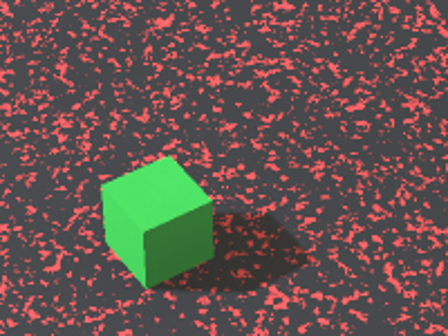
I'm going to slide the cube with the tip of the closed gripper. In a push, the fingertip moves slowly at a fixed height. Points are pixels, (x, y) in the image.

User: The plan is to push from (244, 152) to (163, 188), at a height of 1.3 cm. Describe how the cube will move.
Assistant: It slides, and turns counterclockwise by about 25° (seen from above).
